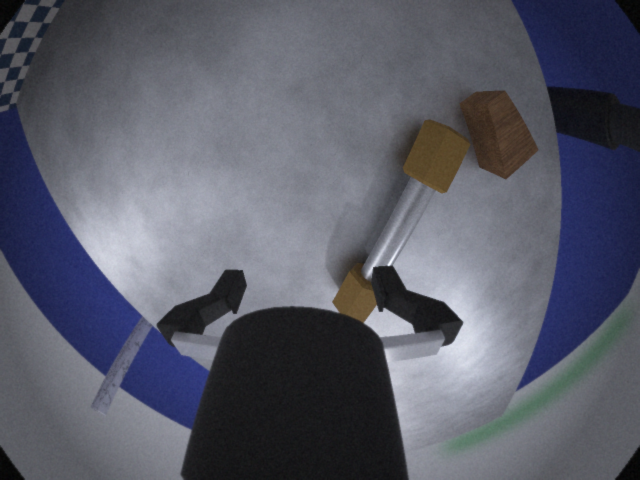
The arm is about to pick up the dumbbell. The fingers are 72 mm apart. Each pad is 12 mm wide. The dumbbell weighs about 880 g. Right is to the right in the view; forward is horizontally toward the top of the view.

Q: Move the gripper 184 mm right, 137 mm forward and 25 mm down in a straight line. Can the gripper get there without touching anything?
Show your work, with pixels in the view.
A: Path of the gripper's tip: [307, 277] to [557, 90]
Height above the table: 95 mm to 71 mm
Nothing is in the way.
Answer: Yes
